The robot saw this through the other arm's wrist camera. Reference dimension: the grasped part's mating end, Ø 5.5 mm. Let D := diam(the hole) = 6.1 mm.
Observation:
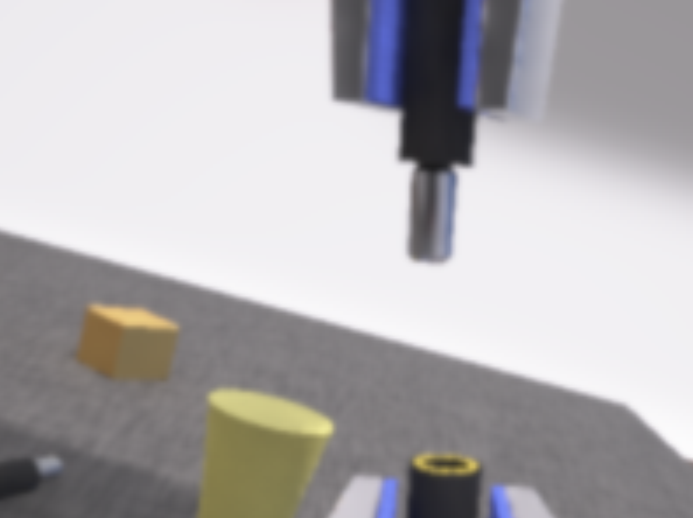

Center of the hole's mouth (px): (445, 463)
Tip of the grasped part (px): (428, 262)
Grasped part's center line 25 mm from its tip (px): (444, 34)
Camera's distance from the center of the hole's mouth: 13.7 cm
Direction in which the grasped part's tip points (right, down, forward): [-0.07, 0.96, 0.27]
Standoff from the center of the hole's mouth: 24.9 mm
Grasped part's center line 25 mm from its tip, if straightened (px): (443, 34)
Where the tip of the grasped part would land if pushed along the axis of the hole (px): (415, 466)
